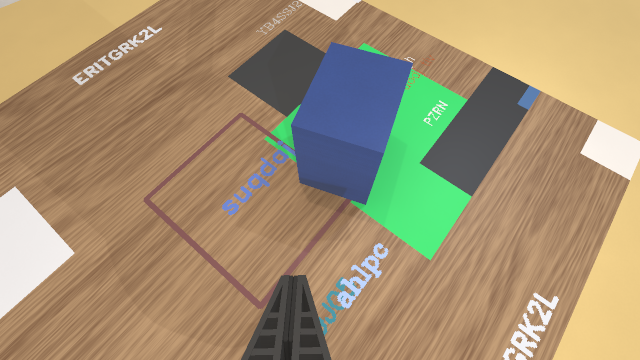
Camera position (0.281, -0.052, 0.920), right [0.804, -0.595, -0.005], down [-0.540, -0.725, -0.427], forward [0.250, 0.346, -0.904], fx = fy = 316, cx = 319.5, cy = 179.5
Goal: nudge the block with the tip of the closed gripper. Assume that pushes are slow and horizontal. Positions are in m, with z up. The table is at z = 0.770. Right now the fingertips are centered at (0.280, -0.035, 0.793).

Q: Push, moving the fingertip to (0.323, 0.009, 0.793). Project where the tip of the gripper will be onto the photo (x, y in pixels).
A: (317, 150)

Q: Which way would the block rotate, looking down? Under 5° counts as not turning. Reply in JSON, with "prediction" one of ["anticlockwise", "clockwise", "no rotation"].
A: {"prediction": "clockwise"}
